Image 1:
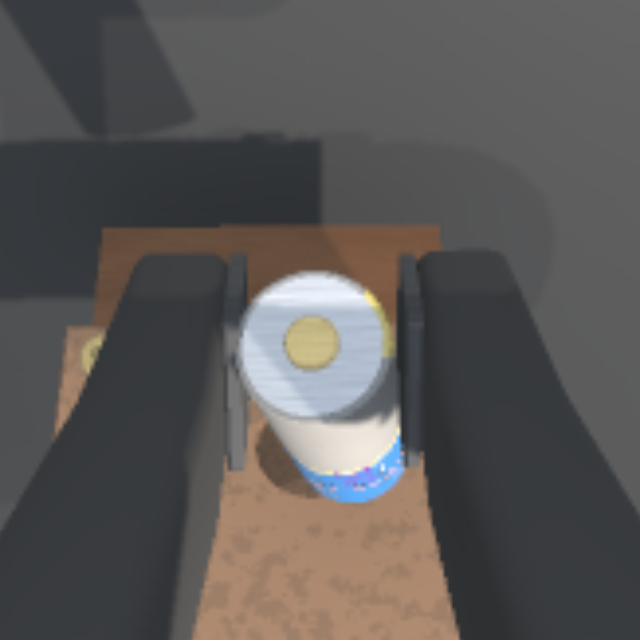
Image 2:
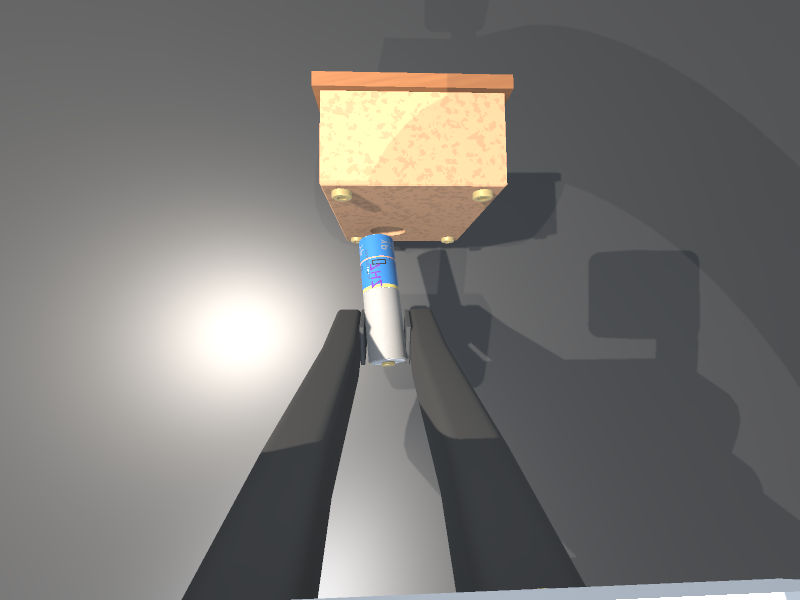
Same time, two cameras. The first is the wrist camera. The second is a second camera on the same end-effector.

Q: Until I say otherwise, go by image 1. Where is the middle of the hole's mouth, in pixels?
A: (313, 443)
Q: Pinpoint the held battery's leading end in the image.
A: (352, 445)
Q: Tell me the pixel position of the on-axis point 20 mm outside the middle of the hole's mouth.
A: (311, 368)
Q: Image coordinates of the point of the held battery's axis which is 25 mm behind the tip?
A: (335, 403)
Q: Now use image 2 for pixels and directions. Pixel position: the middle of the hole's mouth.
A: (387, 231)
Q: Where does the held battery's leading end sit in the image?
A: (375, 241)
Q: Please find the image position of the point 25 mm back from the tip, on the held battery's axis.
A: (381, 298)
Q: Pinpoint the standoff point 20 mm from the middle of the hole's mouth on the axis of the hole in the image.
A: (388, 277)
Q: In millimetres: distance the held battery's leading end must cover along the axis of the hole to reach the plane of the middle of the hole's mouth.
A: 5.3 mm
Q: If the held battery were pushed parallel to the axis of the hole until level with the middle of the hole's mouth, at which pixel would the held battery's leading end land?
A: (375, 229)
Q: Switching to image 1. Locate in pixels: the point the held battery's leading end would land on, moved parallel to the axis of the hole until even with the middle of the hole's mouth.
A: (352, 463)
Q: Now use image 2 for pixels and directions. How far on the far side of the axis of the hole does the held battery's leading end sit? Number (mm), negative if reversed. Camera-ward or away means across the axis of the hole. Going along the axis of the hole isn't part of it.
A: -2.8
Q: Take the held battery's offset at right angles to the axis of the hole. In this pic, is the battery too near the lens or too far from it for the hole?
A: Too near
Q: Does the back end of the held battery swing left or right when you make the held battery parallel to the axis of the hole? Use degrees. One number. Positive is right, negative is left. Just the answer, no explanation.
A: -5
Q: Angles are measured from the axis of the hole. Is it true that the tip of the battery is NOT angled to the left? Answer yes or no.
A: no
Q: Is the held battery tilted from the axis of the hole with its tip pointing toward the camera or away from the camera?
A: Away
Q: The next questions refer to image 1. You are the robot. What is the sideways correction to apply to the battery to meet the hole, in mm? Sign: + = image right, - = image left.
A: -5.0 mm
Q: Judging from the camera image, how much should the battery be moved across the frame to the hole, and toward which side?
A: 5.0 mm toward the left
